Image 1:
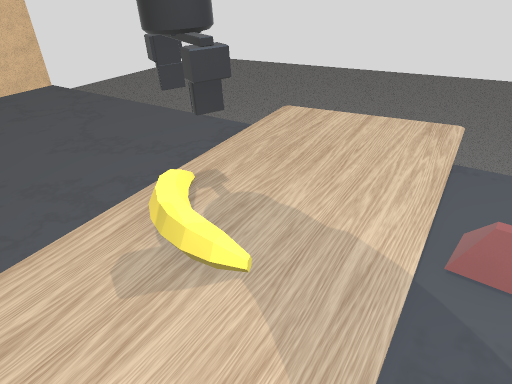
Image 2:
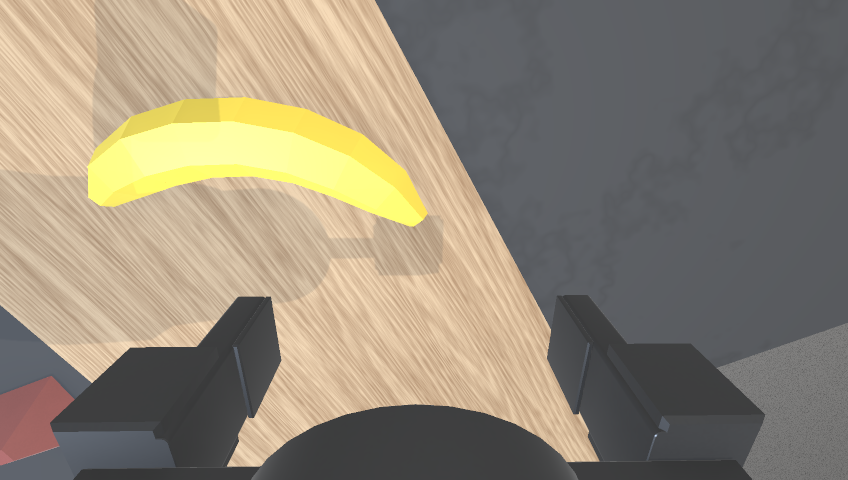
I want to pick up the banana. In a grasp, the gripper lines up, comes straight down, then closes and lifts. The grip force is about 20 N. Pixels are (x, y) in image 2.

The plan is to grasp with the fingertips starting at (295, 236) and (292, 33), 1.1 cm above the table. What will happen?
It's held firmly, and lifts cleanly.
